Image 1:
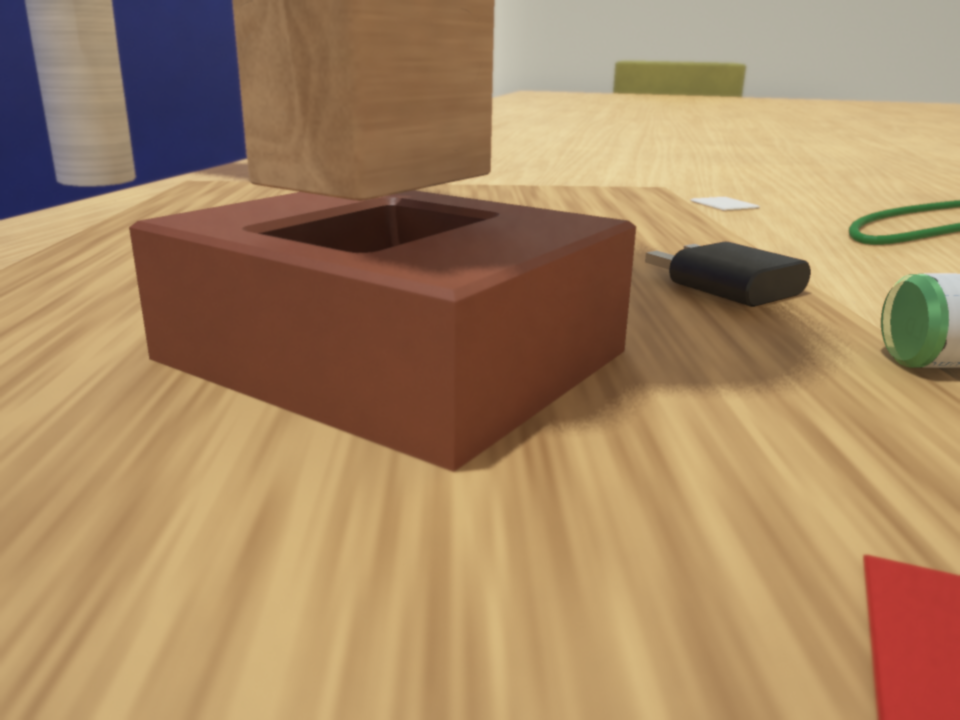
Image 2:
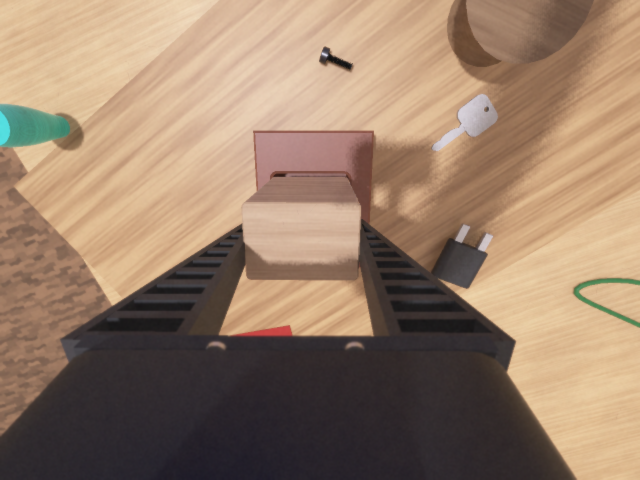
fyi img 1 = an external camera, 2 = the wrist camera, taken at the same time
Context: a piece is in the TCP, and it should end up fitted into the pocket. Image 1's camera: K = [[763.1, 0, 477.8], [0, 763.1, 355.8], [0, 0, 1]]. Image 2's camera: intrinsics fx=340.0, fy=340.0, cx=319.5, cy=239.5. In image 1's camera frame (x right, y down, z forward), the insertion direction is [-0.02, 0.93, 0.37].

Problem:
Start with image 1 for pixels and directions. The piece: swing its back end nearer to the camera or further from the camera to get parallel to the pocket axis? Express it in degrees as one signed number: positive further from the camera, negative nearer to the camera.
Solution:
0
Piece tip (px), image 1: [376, 178]
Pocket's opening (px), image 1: [378, 220]
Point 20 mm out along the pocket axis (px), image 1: [375, 142]
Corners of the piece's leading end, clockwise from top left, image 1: [249, 183], [388, 162], [490, 174], [360, 201]
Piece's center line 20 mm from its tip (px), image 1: [374, 97]
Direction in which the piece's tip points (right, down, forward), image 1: [-0.02, 0.93, 0.37]
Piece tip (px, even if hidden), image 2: [310, 203]
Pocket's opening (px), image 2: [310, 200]
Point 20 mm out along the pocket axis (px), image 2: [309, 206]
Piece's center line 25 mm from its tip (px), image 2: [308, 211]
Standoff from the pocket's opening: 0.011 m
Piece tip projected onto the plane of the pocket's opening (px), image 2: [310, 200]
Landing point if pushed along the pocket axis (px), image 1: [378, 220]
